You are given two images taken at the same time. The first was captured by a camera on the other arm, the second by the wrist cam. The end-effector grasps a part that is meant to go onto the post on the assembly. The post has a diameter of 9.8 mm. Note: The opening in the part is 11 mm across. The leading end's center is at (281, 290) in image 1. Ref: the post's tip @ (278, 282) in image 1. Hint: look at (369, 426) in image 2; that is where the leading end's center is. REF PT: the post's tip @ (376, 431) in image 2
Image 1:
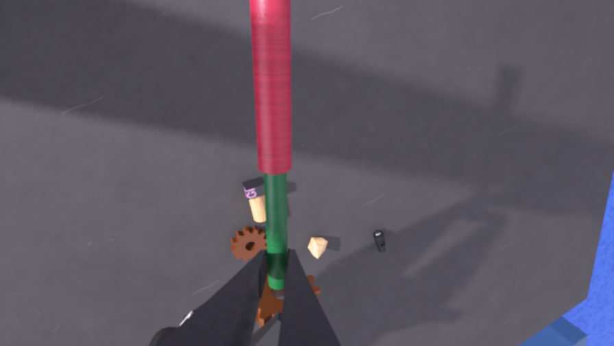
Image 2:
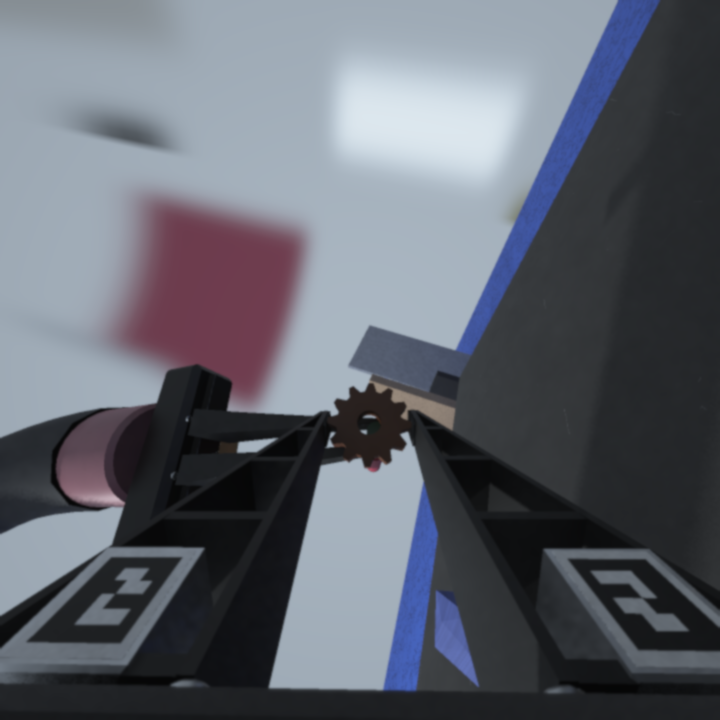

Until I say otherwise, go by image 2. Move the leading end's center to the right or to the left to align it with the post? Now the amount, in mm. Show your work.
Leading end at (369, 426), post at (376, 431)
Gap along the axis ≈ 2.0 mm
Pushed straight on, it lands at (369, 427)
Its miss has a component of 7.3 px to the left
Scale that way ≈ 2.05 px/mm
Offset = 7.3 / 2.05 = 3.6 mm
Answer: Right, 3.6 mm
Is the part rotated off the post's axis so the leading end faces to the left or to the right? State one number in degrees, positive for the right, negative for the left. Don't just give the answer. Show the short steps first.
Leading end at (369, 426)
10 mm back along its center line: (369, 421)
If it were straight, that would be at (369, 421)
The difference has a component of 0.0 px to the right
At about 2.21 px/mm, that's 0.0 / 2.21 = 0.0 mm
Its back end leans asin(0.0 / 10) = 0° that way
Answer: 0
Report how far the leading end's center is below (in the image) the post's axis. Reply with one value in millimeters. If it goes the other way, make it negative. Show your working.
Leading end at (369, 426), post at (376, 431)
Gap along the axis ≈ 2.0 mm
Pushed straight on, it lands at (369, 427)
Its miss has a component of 4.1 px toward the top of the picture
Scale that way ≈ 2.06 px/mm
Offset = 4.1 / 2.06 = 2.0 mm
Answer: -2.0
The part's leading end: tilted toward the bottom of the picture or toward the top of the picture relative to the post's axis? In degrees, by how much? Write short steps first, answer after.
Leading end at (369, 426)
10 mm back along its center line: (369, 421)
If it were straight, that would be at (369, 421)
The difference has a component of 0.0 px toward the bottom of the picture
At about 2.2 px/mm, that's 0.0 / 2.2 = 0.0 mm
Its back end leans asin(0.0 / 10) = 0° that way
Answer: 0°
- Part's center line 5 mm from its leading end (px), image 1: (282, 298)
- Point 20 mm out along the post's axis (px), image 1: (279, 312)
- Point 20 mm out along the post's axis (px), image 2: (377, 421)
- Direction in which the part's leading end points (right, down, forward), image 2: [0.03, 0.43, 0.90]
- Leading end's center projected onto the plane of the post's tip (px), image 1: (281, 287)
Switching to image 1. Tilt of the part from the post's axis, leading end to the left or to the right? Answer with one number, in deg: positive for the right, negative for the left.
0
